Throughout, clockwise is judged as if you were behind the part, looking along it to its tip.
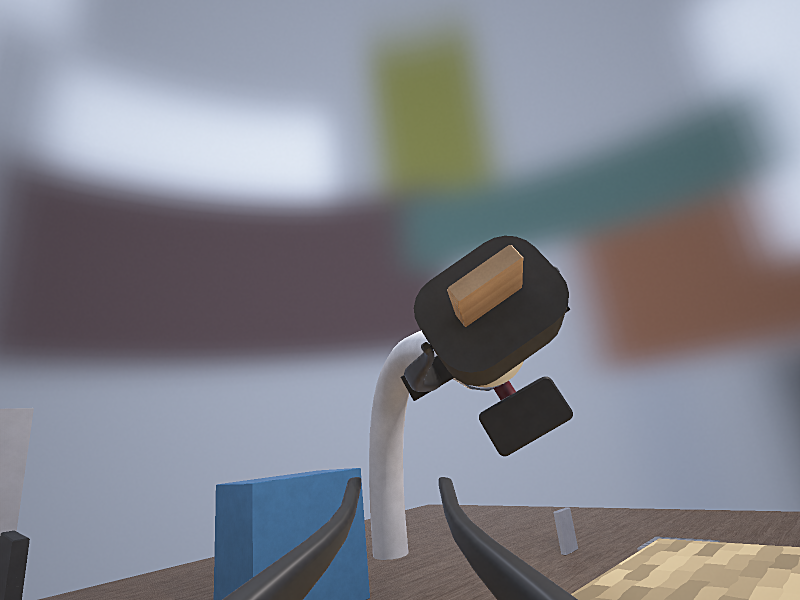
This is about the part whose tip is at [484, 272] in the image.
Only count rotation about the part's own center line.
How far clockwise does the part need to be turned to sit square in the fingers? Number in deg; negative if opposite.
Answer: -5
